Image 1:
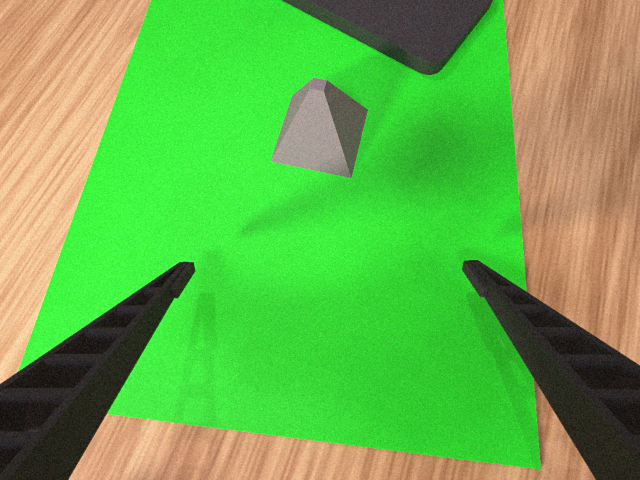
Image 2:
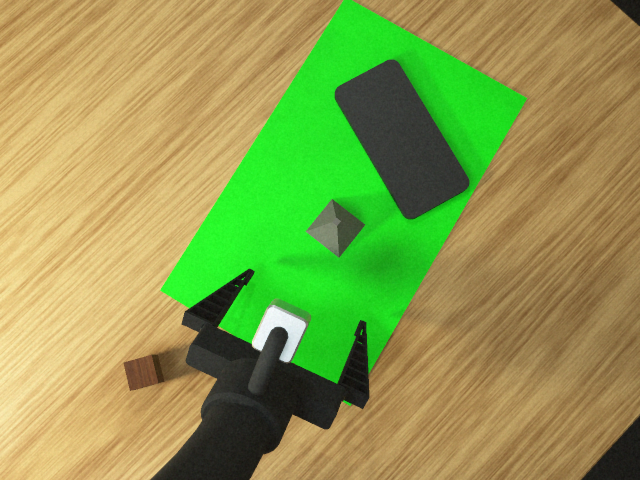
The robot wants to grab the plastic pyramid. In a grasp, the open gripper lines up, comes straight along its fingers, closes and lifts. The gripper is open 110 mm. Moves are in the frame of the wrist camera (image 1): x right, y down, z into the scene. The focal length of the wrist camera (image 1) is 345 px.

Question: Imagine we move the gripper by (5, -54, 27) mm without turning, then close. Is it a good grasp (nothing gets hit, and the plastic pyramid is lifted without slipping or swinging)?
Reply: No.

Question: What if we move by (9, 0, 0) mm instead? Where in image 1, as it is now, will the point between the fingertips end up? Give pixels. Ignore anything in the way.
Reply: (348, 265)
